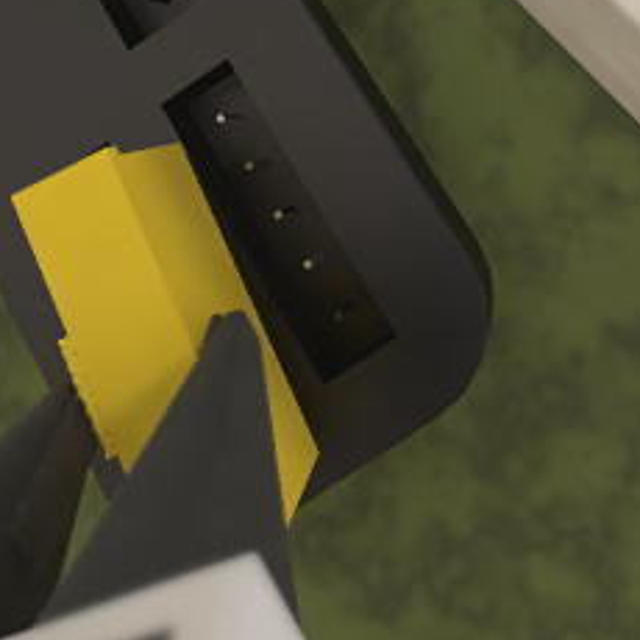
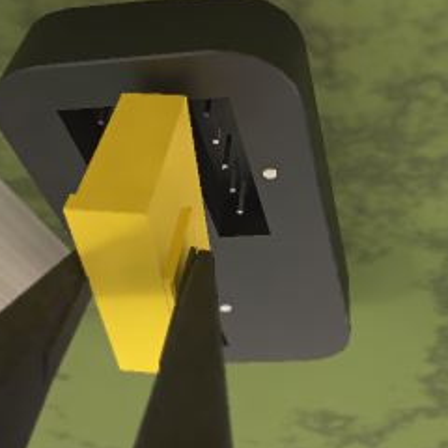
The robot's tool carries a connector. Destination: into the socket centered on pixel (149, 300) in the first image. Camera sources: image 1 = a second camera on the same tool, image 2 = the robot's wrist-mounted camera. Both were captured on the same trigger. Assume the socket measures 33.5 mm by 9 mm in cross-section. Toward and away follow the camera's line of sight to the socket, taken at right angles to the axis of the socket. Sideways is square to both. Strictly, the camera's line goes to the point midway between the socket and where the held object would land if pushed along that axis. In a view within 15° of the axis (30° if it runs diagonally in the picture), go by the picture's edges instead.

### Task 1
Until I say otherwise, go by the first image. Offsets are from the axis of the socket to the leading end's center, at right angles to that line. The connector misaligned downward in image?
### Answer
Yes
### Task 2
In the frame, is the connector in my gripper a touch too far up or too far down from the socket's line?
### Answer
down
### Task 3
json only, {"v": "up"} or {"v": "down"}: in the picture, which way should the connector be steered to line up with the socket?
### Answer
{"v": "up"}
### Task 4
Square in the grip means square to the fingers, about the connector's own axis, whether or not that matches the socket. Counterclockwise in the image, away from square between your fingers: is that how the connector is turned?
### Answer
Yes
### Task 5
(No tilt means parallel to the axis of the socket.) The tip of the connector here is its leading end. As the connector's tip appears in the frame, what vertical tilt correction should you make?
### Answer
Tip tilted down
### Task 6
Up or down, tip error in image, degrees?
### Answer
Up 3°
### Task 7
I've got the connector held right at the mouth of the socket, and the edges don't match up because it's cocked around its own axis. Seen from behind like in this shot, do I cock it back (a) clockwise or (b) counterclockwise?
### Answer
b
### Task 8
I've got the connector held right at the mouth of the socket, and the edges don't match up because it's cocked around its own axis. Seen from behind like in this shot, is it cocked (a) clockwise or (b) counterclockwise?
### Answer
a
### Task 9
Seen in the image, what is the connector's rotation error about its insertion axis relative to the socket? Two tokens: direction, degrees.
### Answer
clockwise 7
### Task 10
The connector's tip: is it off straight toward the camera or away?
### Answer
Away, by 3°.
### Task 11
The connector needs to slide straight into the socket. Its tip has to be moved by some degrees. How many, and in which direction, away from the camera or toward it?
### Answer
3 degrees, toward the camera.
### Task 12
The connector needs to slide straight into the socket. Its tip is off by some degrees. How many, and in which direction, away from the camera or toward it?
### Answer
3 degrees, away from the camera.
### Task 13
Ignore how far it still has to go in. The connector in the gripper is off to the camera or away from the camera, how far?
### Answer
To the camera, 6.8 mm.
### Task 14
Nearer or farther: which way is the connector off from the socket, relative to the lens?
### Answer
Nearer
